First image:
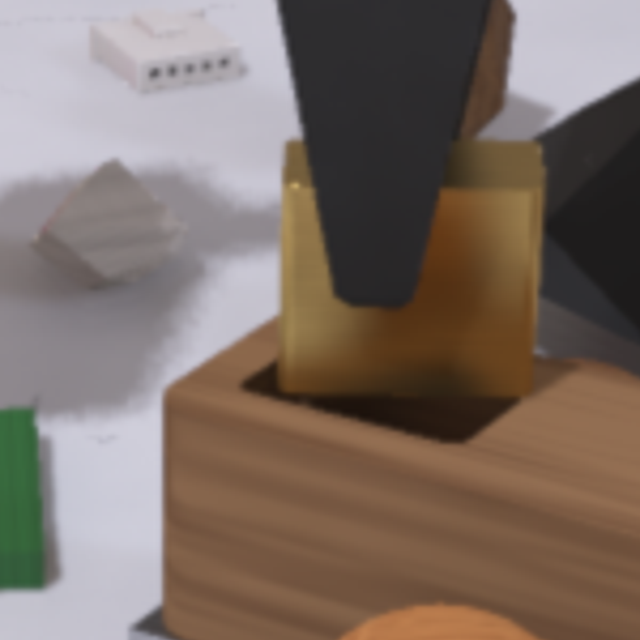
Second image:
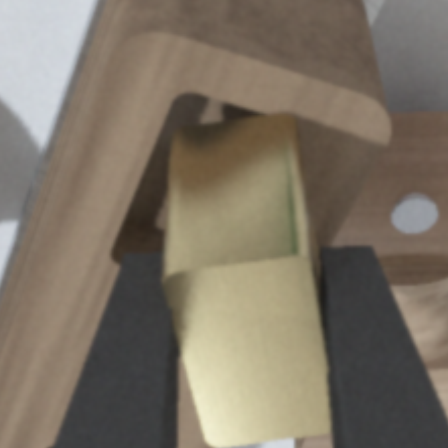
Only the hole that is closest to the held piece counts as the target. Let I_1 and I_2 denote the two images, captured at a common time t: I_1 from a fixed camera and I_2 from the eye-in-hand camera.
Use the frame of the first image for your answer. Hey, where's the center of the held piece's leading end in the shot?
[404, 368]
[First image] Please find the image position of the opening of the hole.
[379, 392]
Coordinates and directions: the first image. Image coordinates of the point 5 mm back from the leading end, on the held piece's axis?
[406, 326]
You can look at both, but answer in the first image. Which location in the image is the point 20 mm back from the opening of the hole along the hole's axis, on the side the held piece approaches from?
[385, 218]
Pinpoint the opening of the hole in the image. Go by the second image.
[201, 196]
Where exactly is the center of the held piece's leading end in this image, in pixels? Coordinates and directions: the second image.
[250, 209]
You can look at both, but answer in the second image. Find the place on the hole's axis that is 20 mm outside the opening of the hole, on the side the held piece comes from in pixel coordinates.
[198, 318]
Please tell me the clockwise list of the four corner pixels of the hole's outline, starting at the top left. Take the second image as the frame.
[178, 87], [305, 125], [221, 291], [105, 262]
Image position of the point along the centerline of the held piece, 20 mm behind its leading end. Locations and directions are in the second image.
[254, 332]
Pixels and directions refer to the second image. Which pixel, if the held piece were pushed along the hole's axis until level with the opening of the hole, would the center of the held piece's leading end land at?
[249, 207]
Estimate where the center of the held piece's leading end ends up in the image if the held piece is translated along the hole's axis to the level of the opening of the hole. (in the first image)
[404, 371]
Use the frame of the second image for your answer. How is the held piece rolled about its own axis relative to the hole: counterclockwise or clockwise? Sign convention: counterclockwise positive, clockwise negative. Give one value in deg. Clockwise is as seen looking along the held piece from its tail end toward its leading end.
30
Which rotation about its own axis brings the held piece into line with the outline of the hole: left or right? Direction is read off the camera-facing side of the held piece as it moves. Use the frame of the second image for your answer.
right
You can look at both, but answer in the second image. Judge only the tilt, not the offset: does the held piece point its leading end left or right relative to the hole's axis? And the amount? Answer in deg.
0°
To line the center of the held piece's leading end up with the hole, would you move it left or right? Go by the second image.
left
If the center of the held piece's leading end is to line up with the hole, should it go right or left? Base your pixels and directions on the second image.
left
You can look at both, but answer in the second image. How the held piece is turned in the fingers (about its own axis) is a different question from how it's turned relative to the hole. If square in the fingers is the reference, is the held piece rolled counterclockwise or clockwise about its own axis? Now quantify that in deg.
counterclockwise, 7°
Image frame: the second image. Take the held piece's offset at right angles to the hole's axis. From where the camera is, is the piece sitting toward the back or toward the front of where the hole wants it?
back
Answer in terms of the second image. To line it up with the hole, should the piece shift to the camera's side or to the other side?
the camera's side
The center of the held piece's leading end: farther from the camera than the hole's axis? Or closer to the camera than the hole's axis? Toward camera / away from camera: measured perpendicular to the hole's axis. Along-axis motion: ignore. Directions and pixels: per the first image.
farther
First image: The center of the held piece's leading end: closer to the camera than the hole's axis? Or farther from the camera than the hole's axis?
farther
